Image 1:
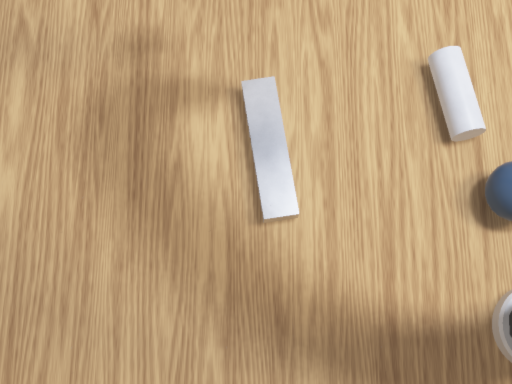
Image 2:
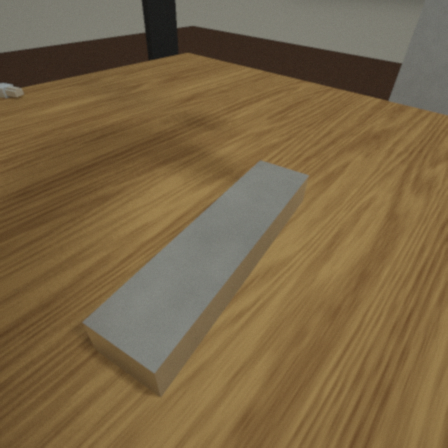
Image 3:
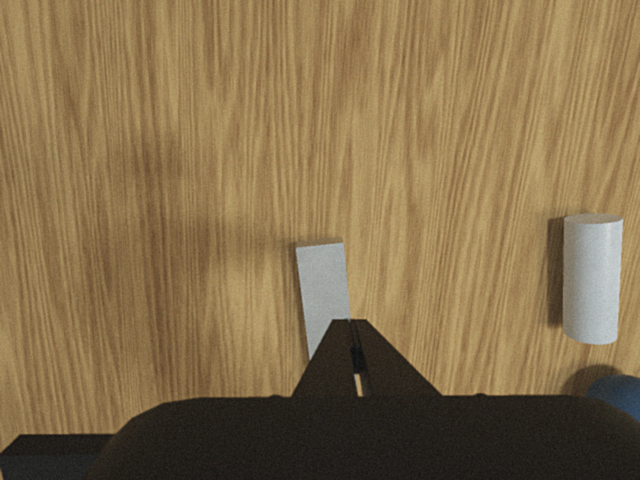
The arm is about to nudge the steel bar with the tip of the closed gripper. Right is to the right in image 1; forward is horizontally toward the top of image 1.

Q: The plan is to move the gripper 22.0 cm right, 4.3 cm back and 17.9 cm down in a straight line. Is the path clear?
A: No.
